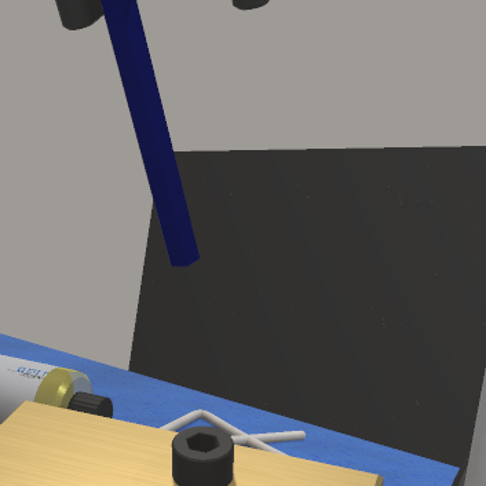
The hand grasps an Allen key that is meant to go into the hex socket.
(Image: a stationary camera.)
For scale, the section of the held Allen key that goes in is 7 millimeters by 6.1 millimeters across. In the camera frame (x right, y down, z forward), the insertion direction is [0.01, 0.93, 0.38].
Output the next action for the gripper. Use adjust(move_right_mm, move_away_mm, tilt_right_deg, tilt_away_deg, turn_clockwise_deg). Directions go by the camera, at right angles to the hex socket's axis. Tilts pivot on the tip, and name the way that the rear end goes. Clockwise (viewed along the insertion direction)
adjust(3.8, -1.3, 12, 9, 0)

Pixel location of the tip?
(184, 260)

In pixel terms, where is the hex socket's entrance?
(202, 442)

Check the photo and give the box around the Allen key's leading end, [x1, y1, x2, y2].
[171, 253, 197, 267]

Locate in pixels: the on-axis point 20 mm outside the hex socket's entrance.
(203, 363)

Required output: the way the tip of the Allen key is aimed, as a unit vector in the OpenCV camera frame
[0.22, 0.84, 0.50]

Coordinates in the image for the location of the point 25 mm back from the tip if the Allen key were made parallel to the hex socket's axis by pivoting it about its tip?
(183, 141)

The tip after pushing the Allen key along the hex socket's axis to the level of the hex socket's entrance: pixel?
(185, 438)

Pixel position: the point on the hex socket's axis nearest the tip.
(203, 262)

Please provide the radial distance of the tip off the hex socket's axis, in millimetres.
4.0
